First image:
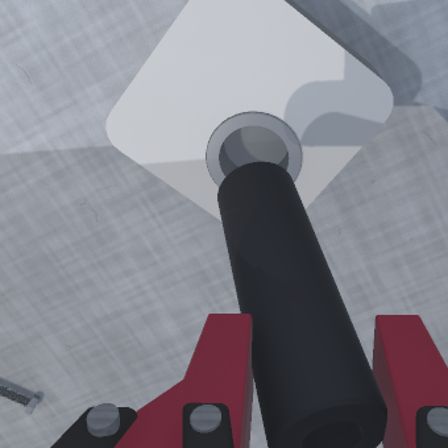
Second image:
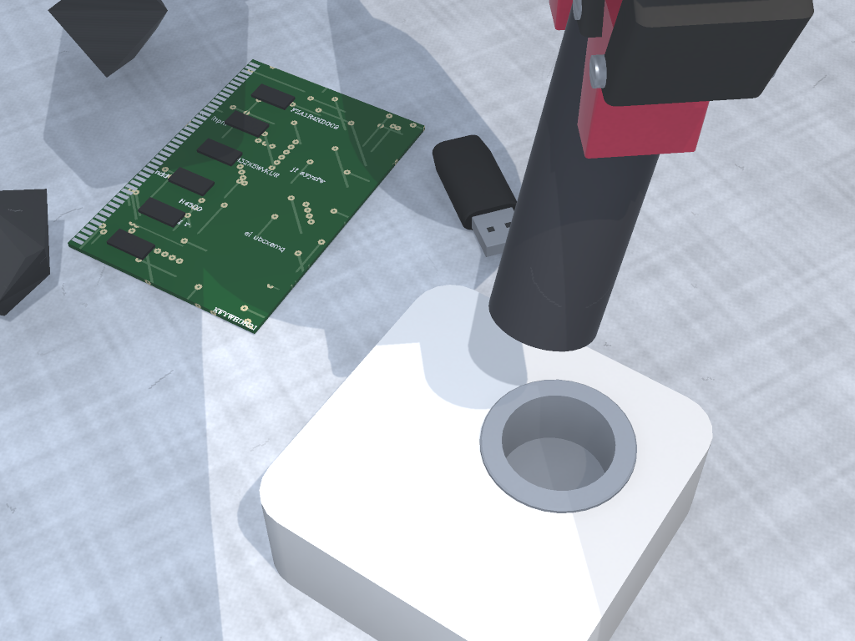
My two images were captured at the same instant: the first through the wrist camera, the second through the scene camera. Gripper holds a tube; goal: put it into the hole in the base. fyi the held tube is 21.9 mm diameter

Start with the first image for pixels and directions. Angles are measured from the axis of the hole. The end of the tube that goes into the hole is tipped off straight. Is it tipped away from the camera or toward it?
toward
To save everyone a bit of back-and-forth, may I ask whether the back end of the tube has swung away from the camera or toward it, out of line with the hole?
Away
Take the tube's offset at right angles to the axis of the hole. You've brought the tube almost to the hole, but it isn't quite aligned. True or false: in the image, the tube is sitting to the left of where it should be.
False
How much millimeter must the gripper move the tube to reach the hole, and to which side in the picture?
2.2 mm to the left
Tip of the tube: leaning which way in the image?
Left
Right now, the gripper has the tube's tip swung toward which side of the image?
Left
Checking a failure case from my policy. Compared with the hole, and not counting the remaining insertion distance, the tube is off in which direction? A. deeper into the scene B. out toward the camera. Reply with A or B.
B
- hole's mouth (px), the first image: (253, 158)
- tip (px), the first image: (256, 194)
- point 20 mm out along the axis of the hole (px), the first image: (250, 182)
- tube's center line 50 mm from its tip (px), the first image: (302, 344)
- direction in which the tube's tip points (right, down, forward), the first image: [-0.20, -0.52, 0.83]
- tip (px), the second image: (543, 315)
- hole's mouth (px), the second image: (558, 441)
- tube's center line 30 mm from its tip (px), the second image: (584, 184)
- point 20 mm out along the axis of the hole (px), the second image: (566, 388)
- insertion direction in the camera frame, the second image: [0.01, 0.62, 0.79]
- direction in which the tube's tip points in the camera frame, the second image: [-0.19, 0.78, 0.60]
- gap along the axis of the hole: 40.8 mm
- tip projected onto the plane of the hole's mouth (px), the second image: (530, 432)
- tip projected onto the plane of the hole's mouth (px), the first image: (261, 143)
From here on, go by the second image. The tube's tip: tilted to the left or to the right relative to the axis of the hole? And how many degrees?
left, 9°
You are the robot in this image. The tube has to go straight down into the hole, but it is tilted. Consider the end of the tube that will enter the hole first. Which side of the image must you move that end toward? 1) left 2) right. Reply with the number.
2
